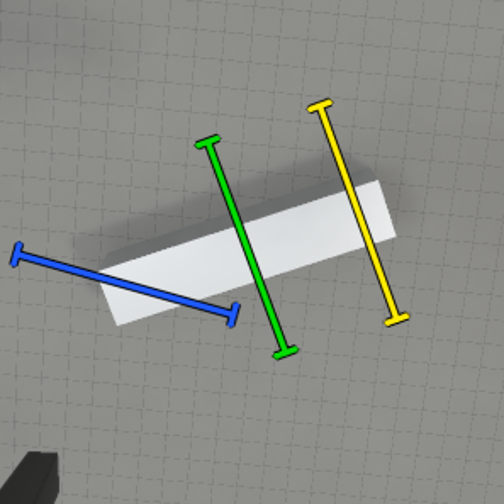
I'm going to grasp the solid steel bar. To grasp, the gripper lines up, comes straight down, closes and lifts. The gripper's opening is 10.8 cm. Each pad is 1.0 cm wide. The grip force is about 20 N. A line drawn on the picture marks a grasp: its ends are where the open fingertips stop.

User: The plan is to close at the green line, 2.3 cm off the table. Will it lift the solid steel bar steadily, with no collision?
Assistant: Yes
